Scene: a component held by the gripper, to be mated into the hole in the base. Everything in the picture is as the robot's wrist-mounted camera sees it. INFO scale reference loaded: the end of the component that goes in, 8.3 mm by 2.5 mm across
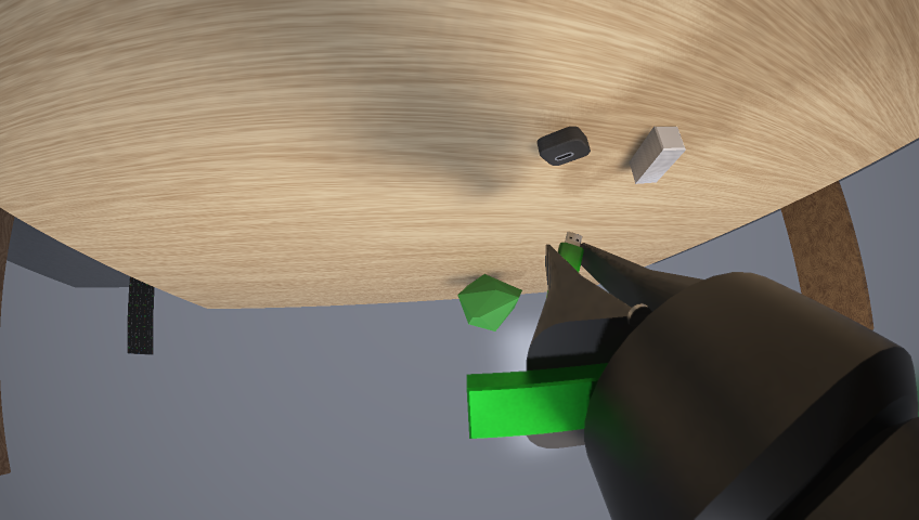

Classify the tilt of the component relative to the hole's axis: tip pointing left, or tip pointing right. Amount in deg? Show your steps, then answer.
Tip at (574, 233)
10 mm back along its center line: (570, 252)
If it were straight, that would be at (578, 253)
The difference has a component of 7.5 px left
At about 2.0 px/mm, that's 7.5 / 2.0 = 3.8 mm
Its back end leans asin(3.8 / 10) = 22° that way, so its tip points right
So: 22° right
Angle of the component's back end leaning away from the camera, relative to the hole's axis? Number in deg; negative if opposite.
-10
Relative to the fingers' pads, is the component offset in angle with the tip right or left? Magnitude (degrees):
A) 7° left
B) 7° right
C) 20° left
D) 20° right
D
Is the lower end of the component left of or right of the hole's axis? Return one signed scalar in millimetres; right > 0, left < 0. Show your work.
Tip at (574, 233), hole at (564, 156)
Gap along the axis ≈ 41.7 mm
Pushed straight in, it lands at (559, 160)
Its miss has a component of 5.7 px left
Scale that way ≈ 1.85 px/mm
Offset = 5.7 / 1.85 = 3.1 mm
So: -3.1
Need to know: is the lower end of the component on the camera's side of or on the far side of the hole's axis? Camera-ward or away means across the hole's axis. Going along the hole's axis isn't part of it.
Far side
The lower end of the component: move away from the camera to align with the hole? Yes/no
No
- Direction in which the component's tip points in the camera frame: [0.31, -0.91, 0.28]
